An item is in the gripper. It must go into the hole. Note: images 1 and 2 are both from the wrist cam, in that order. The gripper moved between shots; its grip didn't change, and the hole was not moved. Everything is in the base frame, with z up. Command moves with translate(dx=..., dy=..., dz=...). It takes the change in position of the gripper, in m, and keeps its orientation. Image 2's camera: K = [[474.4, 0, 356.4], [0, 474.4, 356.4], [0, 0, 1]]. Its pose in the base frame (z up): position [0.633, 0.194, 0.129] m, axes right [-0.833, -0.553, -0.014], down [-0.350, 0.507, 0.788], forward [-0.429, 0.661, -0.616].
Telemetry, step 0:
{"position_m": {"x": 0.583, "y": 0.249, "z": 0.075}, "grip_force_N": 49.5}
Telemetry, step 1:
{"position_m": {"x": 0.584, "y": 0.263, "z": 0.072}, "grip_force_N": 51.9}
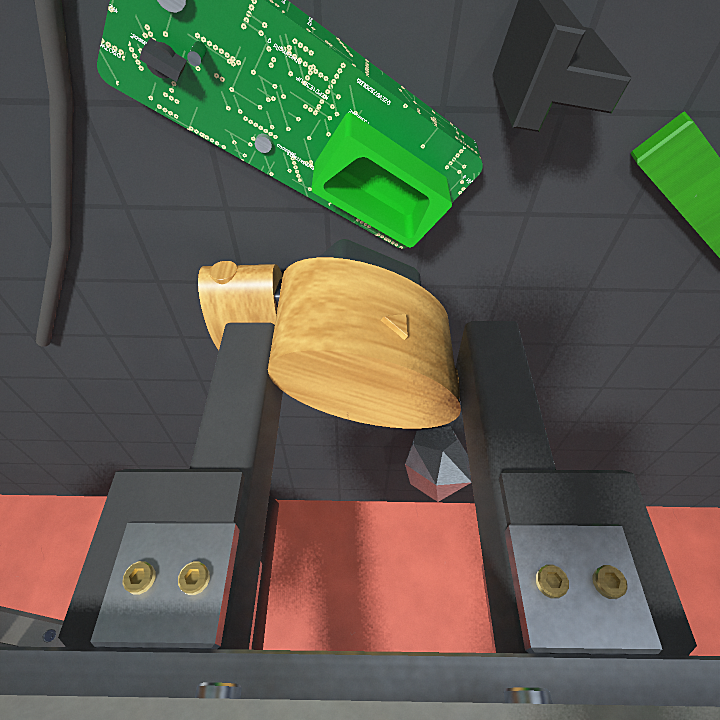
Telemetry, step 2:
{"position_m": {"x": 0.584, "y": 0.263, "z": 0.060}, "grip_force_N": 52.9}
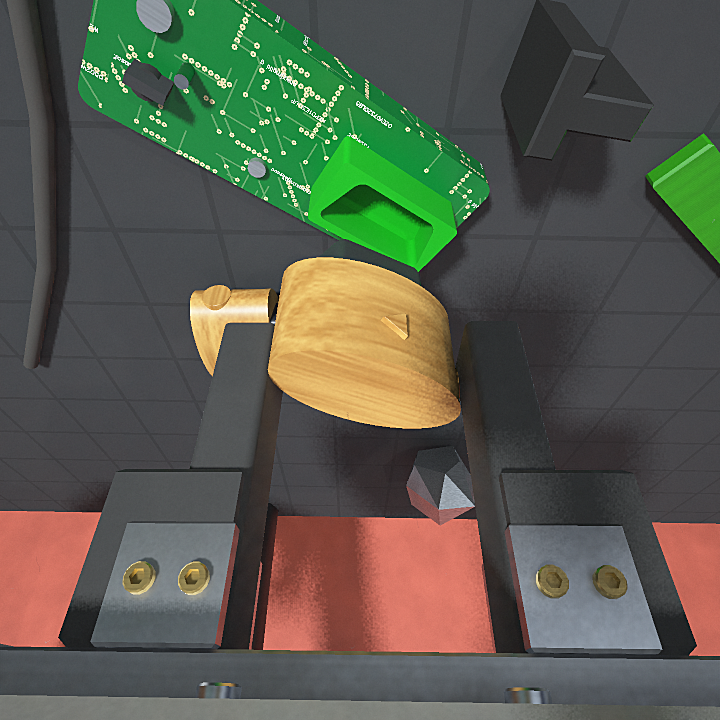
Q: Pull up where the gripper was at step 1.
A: {"x": 0.584, "y": 0.263, "z": 0.072}
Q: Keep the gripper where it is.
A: translate(dx=0.000, dy=0.000, dz=0.000)
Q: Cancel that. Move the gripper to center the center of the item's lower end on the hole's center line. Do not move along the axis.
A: translate(dx=0.000, dy=-0.007, dz=0.000)
